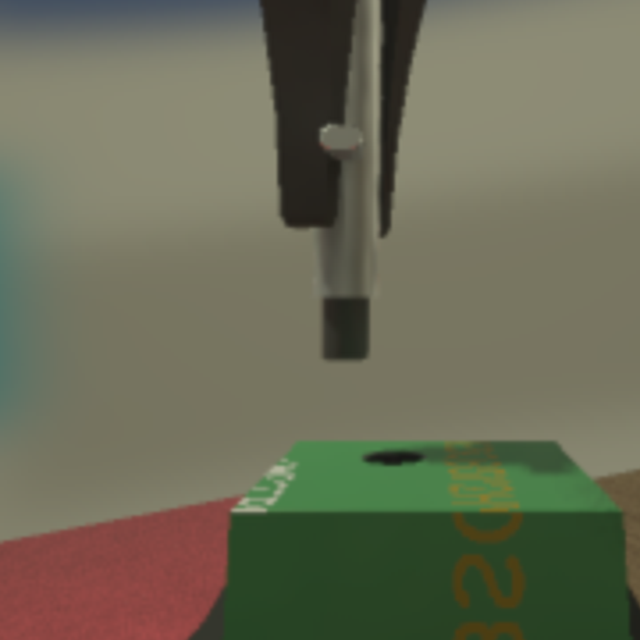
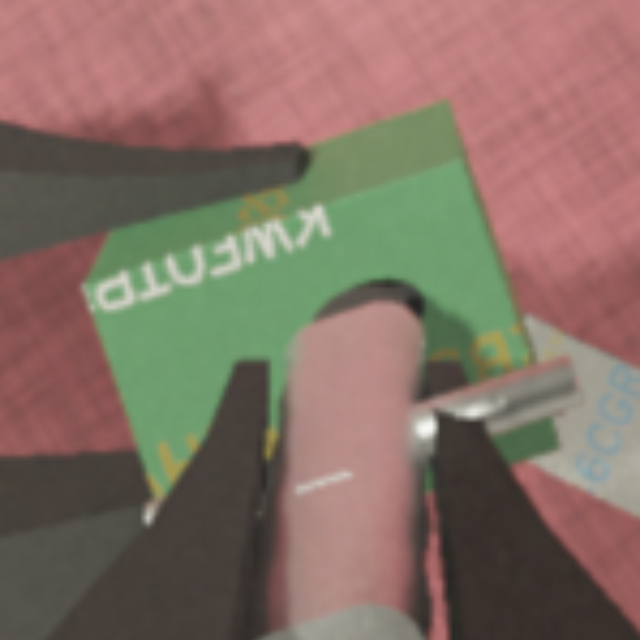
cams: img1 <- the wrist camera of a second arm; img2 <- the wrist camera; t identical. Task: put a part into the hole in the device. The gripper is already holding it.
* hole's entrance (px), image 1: [393, 457]
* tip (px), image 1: [345, 358]
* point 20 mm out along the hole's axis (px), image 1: [395, 222]
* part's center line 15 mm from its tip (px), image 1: [348, 187]
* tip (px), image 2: [357, 314]
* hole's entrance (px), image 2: [374, 314]
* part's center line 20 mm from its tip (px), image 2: [345, 489]
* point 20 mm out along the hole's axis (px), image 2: [376, 468]
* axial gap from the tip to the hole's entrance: 8.2 mm
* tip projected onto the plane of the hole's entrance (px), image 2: [358, 264]
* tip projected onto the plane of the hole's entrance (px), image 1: [343, 457]

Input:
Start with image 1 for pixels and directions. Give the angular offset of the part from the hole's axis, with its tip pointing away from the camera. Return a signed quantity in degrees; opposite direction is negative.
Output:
2

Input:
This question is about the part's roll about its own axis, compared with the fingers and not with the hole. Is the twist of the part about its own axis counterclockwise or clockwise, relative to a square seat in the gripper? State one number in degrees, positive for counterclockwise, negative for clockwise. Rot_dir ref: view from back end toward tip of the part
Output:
20

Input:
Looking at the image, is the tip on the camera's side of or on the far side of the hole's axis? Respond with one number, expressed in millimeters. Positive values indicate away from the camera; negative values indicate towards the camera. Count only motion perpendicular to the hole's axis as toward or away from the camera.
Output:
0.3
